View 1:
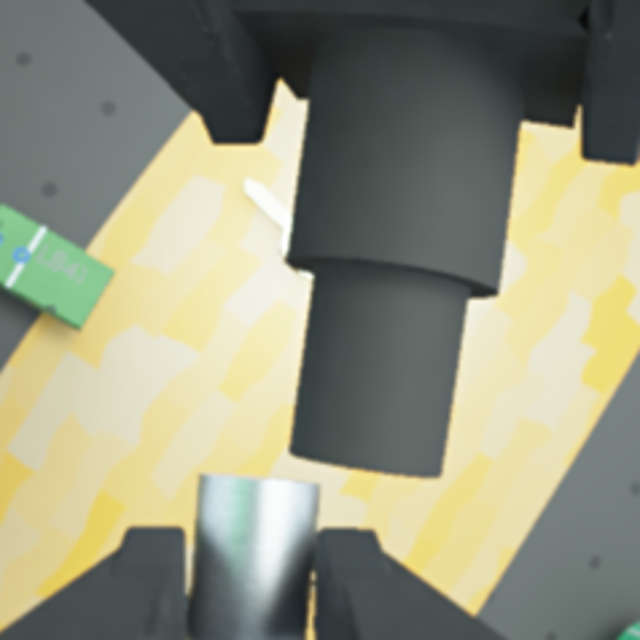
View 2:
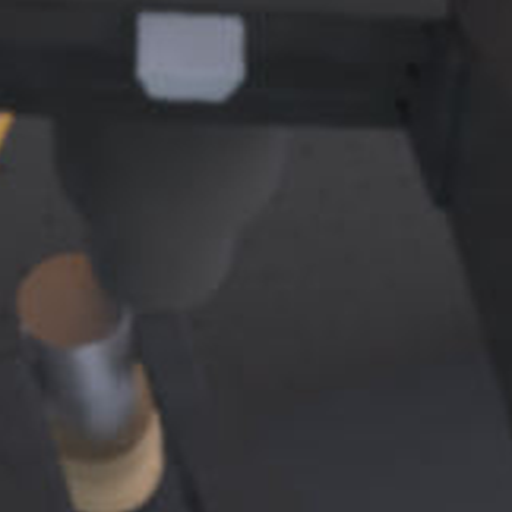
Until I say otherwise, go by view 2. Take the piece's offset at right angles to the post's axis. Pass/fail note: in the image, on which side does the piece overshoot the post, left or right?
Right
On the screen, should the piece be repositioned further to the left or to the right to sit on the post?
It should be repositioned further to the left.
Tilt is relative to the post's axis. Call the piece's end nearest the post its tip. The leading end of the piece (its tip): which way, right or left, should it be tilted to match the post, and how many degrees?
Right, 3°
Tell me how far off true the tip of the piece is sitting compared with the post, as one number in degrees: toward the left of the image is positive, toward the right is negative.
3°
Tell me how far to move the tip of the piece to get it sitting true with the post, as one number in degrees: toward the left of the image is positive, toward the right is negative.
-3°
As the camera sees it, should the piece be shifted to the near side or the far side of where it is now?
the near side
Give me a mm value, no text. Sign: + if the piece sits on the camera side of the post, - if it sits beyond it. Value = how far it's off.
-5.3
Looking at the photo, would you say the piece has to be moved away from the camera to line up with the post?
No
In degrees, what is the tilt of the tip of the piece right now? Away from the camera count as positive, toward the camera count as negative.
+4°
